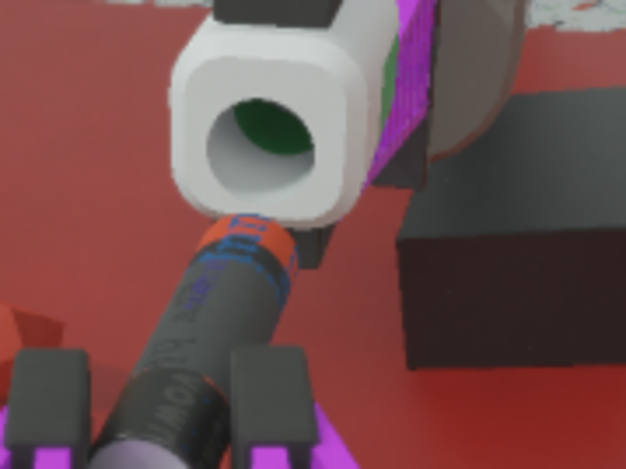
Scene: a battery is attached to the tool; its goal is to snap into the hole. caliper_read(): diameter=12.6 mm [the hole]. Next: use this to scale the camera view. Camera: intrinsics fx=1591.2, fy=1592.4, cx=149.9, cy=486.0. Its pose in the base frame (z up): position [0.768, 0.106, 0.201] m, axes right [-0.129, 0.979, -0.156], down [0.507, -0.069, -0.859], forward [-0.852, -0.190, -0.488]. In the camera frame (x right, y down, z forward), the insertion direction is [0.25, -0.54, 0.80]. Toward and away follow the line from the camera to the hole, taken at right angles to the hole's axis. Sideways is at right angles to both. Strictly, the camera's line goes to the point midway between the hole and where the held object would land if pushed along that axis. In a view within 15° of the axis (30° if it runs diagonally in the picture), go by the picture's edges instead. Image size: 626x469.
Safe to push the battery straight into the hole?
Not yet. Shift the battery 4.0 mm left and 1.8 mm toward the camera. Then slide it straight in.
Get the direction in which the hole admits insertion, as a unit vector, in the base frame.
[-0.99, 0.13, 0.04]
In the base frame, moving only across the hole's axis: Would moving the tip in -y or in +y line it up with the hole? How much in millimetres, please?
-y, 2.5 mm
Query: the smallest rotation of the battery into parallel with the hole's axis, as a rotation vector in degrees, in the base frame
[0, 0, 0]
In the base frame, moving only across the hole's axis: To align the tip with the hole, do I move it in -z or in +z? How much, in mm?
+z, 3.6 mm
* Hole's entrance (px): [260, 152]
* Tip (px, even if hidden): [249, 258]
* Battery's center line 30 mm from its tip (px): [181, 403]
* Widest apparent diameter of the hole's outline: 111 px
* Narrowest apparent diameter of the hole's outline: 103 px
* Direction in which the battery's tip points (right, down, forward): [0.25, -0.54, 0.80]
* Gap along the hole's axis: 20.4 mm
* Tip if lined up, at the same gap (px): [221, 226]
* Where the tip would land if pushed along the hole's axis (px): [285, 181]
